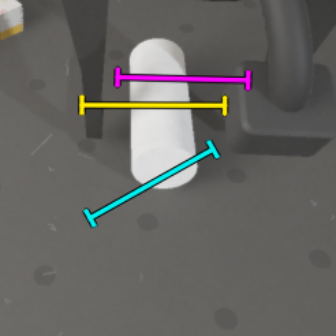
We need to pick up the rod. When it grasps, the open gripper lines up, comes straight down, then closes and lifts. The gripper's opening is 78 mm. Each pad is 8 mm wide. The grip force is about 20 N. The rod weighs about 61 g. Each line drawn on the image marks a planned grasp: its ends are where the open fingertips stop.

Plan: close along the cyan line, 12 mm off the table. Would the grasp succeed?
No
